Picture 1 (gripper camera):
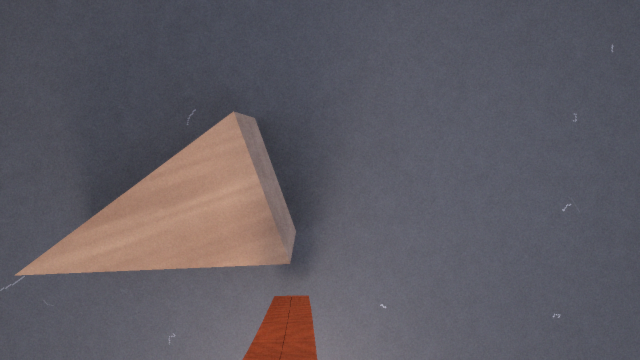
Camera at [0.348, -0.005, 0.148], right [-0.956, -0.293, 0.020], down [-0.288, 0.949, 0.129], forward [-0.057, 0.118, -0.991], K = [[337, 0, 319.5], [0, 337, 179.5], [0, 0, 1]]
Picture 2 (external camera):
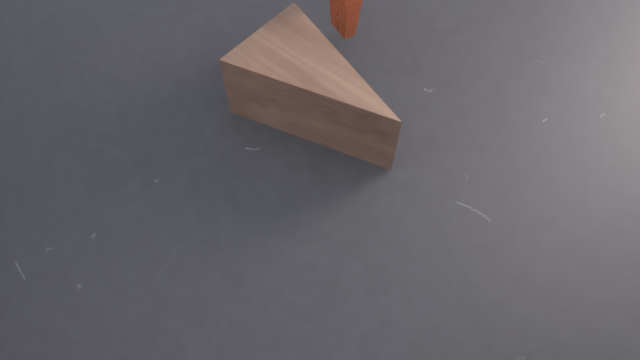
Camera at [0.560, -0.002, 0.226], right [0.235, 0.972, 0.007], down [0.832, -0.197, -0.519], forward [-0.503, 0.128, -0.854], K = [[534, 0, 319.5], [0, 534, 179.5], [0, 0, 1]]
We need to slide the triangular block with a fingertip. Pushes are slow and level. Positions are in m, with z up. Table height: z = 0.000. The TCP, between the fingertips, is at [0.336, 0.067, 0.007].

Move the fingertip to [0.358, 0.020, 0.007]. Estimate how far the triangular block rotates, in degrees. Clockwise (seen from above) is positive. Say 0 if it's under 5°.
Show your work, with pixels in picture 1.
The push goes from [291, 301] to [272, 185].
In picture 1, it goes mostly up.
The center of mass is at [198, 206]. Projected to the push's height, it's at [208, 200].
The push's line passes right of the center of mass.
Pushing up, right of the center of mass, turns it counterclockwise.
Answer: -34

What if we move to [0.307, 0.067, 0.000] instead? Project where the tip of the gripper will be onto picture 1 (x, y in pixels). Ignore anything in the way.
[352, 311]
